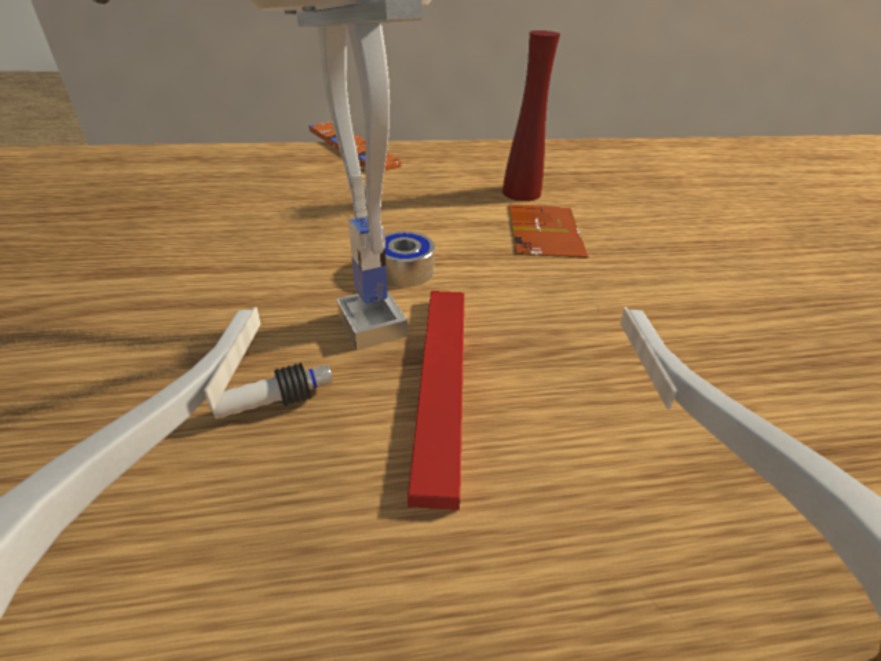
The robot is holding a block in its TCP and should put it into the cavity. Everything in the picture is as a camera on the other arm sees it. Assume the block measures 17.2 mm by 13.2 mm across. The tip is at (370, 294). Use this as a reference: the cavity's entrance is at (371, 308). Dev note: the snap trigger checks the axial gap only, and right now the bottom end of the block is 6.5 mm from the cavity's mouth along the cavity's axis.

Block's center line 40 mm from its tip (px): (366, 228)
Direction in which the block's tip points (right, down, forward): [-0.03, 0.80, 0.60]
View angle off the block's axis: 57 degrees
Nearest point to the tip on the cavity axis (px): (370, 299)
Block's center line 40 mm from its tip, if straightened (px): (367, 229)
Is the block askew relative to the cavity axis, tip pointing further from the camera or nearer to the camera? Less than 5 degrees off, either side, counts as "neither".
neither
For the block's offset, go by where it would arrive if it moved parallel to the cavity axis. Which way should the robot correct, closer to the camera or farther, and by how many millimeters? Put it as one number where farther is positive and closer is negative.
-4.5 mm
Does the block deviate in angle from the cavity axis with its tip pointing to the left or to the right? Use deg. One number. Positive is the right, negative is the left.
0
